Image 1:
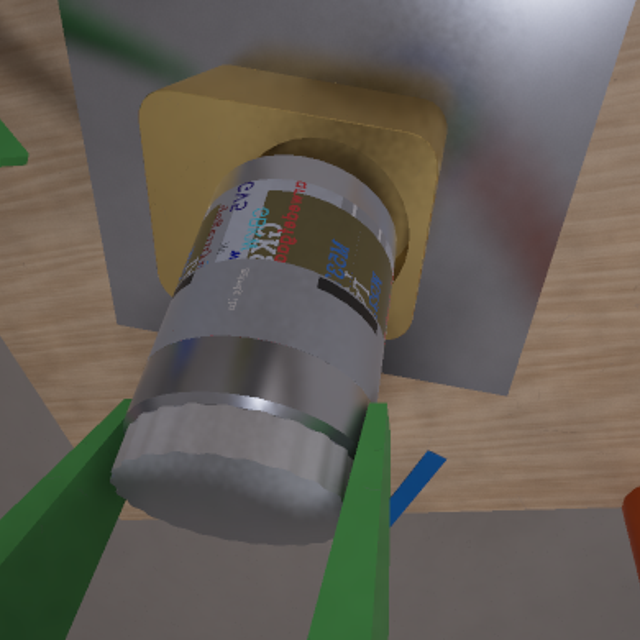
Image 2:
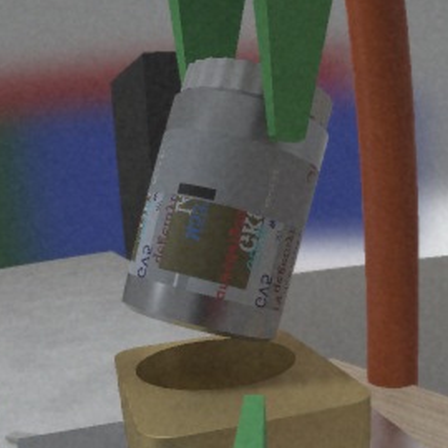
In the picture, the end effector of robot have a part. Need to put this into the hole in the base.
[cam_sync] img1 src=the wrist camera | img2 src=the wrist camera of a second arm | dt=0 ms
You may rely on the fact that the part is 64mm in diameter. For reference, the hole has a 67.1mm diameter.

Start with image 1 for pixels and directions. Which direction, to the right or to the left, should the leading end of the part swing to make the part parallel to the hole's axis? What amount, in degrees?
Right, 1°

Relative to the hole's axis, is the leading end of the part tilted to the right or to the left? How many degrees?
Left, 1°

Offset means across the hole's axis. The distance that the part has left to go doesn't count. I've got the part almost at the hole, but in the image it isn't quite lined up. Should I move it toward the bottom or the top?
bottom

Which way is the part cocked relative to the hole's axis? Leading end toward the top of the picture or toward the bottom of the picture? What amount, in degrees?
Up, 21°

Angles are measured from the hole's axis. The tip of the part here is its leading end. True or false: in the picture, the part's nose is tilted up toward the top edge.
True
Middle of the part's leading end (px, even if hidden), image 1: (305,233)
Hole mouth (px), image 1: (321,232)
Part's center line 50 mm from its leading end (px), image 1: (276,348)
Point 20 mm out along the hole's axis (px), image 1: (308,253)
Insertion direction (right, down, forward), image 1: [0.12, -0.59, 0.80]
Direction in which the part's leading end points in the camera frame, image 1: [0.09, -0.84, 0.53]
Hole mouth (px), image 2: (215,361)
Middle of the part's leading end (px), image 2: (197,322)
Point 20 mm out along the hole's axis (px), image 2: (211,314)
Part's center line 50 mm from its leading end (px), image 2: (228,202)
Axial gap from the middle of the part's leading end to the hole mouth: 18.1 mm
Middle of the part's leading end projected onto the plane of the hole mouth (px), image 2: (201,364)
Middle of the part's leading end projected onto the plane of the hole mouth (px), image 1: (317,215)
